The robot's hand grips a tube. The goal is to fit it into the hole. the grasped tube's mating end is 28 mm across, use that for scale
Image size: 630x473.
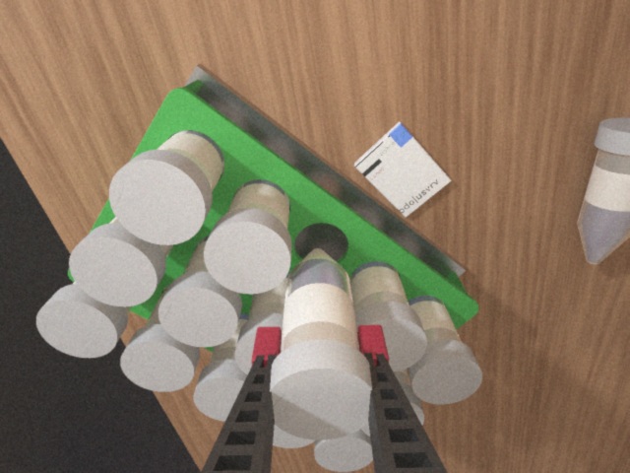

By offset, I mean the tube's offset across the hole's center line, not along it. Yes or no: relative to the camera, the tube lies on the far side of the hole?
No
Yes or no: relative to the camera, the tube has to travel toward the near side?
No
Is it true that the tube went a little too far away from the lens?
No
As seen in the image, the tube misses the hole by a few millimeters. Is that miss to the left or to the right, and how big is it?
To the left, 2 mm
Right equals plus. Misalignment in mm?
-2 mm
